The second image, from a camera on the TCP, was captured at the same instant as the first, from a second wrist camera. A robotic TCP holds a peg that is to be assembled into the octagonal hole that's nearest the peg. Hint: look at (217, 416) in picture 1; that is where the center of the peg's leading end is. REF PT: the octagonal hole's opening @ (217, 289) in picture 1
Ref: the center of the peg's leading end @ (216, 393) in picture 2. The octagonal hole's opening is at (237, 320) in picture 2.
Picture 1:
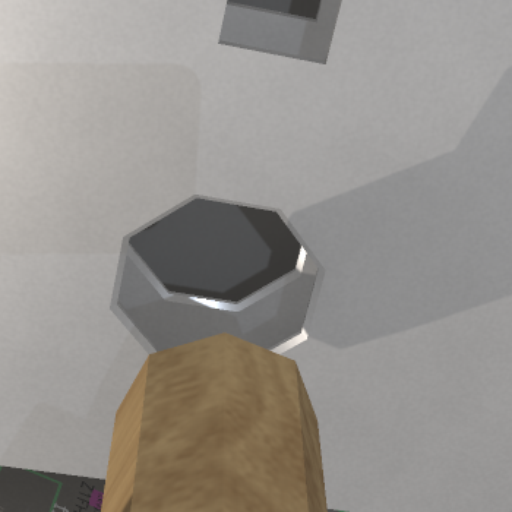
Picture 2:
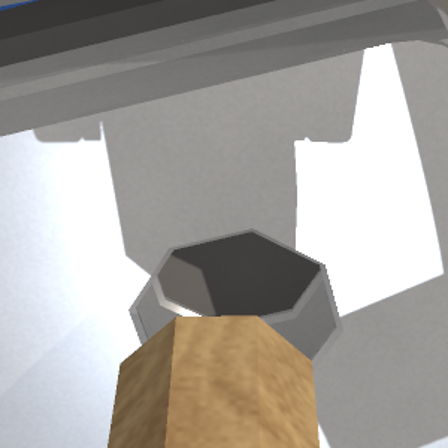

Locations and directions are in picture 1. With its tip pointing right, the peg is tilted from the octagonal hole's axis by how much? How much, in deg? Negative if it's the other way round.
0

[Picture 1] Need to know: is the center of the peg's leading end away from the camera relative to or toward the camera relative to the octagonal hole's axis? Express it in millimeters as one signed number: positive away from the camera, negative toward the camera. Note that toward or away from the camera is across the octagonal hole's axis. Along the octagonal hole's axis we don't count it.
6

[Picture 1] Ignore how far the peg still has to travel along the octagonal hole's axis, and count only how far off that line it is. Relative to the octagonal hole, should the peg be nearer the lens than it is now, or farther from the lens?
Nearer

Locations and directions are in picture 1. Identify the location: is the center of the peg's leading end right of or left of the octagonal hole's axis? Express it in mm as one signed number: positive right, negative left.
0
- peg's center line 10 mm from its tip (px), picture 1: (216, 468)
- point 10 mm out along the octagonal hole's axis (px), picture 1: (216, 328)
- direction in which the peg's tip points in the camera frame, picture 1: [-0.06, -0.40, 0.92]
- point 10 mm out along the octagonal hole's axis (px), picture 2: (237, 363)
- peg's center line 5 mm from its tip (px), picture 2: (215, 420)
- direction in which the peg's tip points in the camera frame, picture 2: [-0.06, -0.40, 0.92]
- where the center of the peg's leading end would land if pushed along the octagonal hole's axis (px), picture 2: (219, 294)
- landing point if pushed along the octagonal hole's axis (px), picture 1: (219, 320)

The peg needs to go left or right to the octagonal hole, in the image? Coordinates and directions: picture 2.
Right

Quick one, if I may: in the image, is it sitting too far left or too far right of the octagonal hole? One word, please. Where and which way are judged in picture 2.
left

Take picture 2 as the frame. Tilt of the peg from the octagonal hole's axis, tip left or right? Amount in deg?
0 deg
